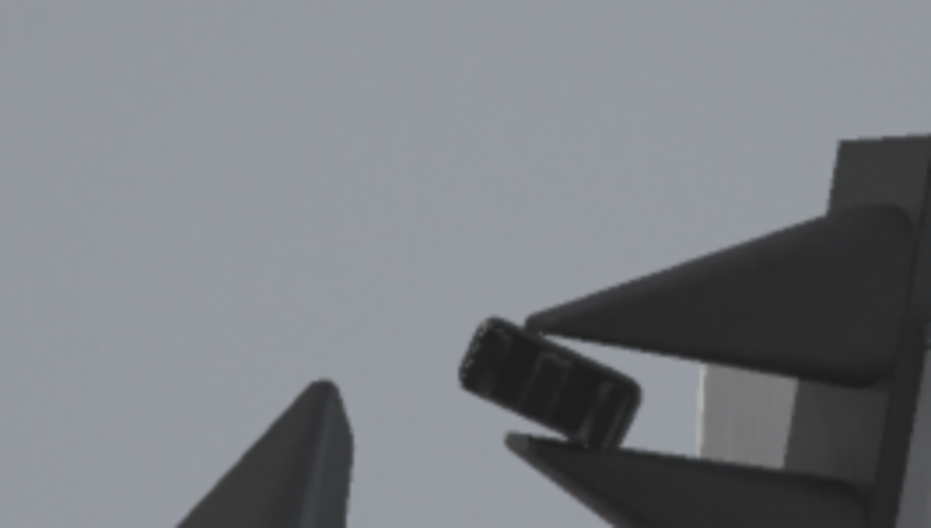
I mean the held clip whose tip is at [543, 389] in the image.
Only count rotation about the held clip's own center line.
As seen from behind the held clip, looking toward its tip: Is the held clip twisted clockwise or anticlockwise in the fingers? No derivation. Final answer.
Anticlockwise

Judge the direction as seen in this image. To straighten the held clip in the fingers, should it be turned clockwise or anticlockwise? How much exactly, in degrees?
Anticlockwise, 15°
